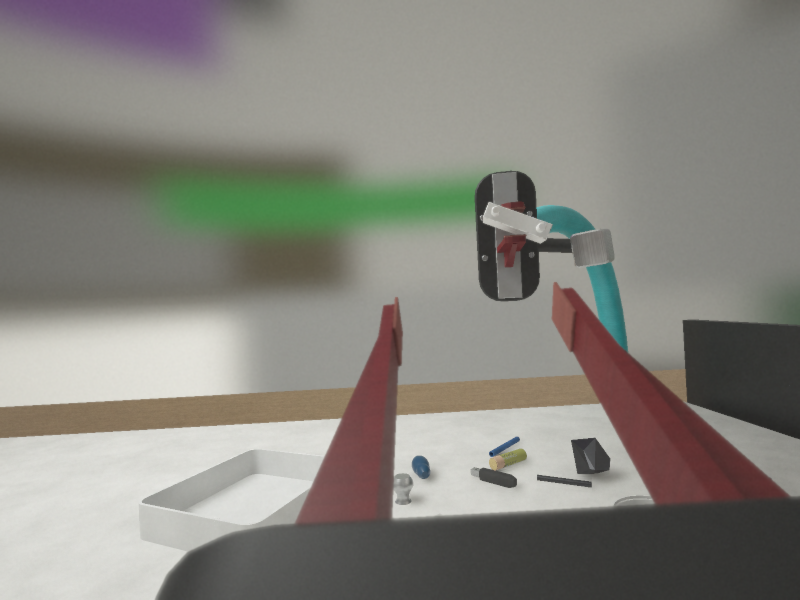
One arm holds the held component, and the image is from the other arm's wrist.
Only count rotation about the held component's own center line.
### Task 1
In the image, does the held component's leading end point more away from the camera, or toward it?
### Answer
Toward

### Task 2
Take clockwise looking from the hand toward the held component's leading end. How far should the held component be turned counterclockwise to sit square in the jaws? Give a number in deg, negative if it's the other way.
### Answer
-24.6
